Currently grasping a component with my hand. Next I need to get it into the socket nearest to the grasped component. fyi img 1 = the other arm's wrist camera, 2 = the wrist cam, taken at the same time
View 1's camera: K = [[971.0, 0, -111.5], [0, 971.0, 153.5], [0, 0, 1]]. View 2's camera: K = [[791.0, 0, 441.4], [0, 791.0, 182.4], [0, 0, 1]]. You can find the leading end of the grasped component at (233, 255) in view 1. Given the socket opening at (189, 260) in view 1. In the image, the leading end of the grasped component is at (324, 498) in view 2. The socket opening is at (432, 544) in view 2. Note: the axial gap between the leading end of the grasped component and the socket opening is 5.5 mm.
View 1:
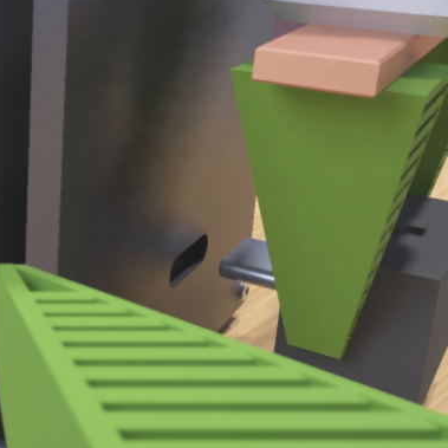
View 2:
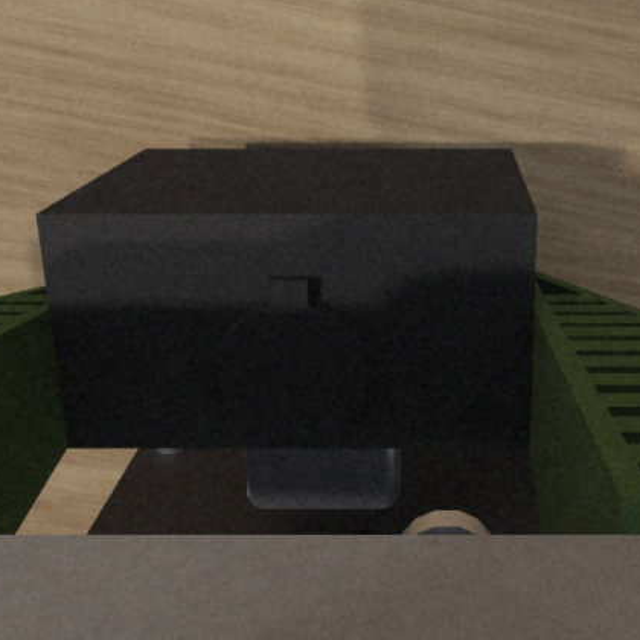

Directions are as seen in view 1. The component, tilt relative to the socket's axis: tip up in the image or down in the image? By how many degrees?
up, 1.1°

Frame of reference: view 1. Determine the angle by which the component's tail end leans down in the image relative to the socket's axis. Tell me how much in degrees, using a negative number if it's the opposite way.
+1.1

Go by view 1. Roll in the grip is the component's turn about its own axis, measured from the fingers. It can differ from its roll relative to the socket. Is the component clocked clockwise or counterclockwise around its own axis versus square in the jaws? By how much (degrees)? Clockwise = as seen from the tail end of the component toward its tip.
0.0°

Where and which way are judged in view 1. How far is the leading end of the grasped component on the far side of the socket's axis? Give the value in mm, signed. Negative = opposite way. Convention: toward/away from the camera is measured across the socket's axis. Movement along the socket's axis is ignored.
+15

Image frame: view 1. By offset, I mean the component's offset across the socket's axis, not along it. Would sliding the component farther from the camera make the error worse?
Yes

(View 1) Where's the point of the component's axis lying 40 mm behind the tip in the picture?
(410, 299)

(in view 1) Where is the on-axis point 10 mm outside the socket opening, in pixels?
(231, 270)

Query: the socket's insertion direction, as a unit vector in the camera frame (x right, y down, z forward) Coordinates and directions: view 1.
[-0.80, -0.16, 0.58]

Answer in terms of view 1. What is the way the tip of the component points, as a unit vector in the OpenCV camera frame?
[-0.80, -0.18, 0.58]

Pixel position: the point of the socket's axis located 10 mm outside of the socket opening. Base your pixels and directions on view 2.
(432, 483)

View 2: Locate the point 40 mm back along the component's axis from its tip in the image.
(313, 232)

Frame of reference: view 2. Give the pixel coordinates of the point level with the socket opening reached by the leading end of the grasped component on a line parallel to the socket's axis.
(326, 531)

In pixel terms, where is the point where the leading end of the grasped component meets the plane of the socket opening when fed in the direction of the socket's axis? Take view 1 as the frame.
(211, 251)

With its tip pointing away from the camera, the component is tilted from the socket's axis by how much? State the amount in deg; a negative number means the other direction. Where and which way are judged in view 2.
-1.2

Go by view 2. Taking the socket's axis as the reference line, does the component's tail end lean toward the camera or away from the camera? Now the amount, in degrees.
away, 1.2°
